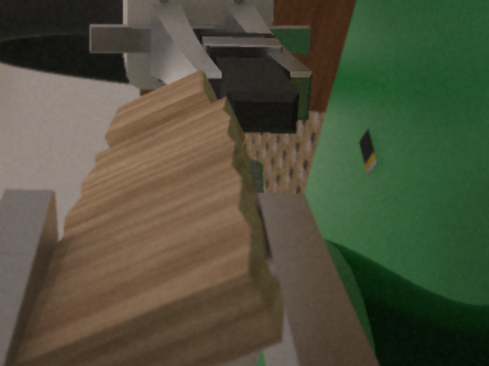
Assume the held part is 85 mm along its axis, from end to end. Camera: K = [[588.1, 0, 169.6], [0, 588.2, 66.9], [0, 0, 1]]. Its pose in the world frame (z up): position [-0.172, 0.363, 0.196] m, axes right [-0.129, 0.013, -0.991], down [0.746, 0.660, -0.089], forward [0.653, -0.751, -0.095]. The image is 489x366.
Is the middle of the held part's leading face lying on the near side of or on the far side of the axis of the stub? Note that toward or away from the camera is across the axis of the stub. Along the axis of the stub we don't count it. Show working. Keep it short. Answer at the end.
Leading end at (173, 116), stub at (262, 114)
Gap along the axis ≈ 4.5 mm
Pushed straight on, it lands at (173, 111)
Its miss has a component of 23.7 px to the near side
Scale that way ≈ 3.8 px/mm
Offset = 23.7 / 3.8 = 6.2 mm
Answer: near side

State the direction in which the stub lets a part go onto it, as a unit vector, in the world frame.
[0.48, -0.88, -0.08]

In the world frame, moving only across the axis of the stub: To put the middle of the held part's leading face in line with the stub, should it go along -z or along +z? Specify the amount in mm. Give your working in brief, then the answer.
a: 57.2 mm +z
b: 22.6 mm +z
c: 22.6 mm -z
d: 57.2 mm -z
Move right ≈ 21.8 mm, along [-0.34, -0.10, -0.94]
Move to the far side ≈ 6.2 mm, along [0.81, 0.47, -0.34]
z: 21.8 × -0.94 + 6.2 × -0.34 = -22.6 mm
Answer: c

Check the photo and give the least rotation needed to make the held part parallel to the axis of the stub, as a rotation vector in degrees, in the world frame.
[-2, -1, 0]

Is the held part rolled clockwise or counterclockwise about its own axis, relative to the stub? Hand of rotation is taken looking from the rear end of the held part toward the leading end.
counterclockwise

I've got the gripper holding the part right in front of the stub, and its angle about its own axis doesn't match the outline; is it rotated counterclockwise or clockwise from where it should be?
It's rotated 27° counterclockwise from where it should be.

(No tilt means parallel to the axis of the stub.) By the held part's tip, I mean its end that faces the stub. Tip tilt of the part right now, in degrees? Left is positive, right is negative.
-2°

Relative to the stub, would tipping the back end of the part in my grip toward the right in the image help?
Yes

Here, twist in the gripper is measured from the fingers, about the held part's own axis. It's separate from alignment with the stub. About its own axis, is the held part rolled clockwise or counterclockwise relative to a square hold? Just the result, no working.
counterclockwise

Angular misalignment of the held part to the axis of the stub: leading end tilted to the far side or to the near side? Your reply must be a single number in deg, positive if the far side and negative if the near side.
1

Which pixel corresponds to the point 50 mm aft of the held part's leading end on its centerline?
(160, 207)

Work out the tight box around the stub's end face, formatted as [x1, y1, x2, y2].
[233, 100, 292, 128]

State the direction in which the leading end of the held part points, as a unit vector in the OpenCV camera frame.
[0.05, -0.21, 0.98]

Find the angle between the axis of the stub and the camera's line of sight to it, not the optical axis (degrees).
19°

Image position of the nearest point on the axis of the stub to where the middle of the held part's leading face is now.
(265, 120)

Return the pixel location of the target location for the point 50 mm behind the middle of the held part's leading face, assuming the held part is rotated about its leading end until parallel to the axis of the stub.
(171, 209)
